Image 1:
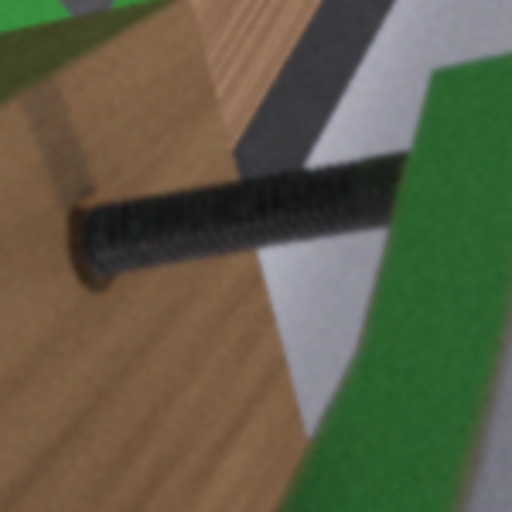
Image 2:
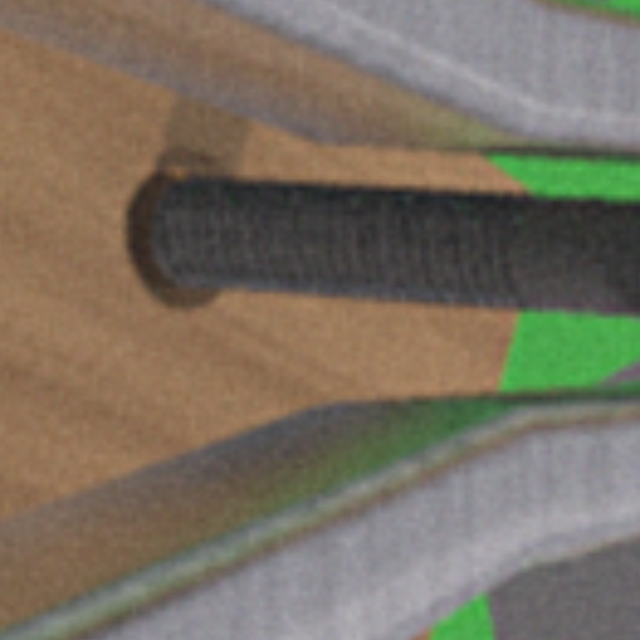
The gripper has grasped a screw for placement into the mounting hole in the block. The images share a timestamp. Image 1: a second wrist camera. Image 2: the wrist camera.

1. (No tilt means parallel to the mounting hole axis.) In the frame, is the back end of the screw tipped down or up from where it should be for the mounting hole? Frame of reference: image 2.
down
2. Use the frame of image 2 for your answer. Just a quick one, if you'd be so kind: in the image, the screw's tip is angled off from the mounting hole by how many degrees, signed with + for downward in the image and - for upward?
-2.1°
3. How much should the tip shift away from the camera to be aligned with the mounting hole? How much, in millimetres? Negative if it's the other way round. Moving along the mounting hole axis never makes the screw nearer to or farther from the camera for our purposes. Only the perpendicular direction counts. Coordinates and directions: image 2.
0
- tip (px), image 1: [98, 240]
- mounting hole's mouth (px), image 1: [94, 239]
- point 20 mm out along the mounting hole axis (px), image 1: [327, 193]
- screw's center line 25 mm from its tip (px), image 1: [394, 188]
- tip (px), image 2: [190, 231]
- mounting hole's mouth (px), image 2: [186, 228]
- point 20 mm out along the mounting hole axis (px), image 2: [498, 233]
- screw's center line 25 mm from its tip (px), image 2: [589, 255]
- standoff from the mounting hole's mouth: 0 mm
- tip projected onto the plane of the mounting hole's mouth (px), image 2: [186, 231]
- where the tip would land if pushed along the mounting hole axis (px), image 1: [95, 240]
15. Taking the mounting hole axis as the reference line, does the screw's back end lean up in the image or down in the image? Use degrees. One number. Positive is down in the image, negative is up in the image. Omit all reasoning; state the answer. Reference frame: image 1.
1.3
